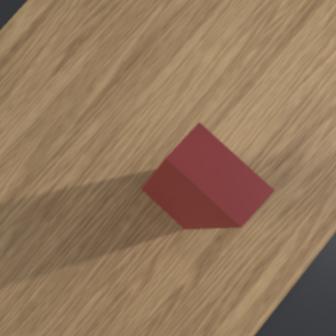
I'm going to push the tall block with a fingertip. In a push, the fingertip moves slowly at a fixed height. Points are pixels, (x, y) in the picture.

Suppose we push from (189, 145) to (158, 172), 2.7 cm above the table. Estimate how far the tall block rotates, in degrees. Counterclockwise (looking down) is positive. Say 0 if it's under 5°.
30
